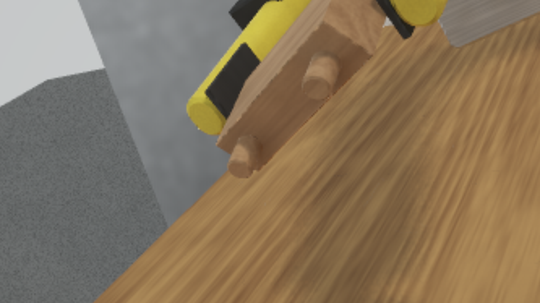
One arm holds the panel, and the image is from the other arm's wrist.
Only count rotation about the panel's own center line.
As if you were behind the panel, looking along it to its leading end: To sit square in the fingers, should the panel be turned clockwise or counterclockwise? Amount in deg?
17° counterclockwise
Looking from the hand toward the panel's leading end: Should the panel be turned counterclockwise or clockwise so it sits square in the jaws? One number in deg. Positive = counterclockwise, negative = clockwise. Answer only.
17
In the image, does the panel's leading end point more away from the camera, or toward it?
Toward
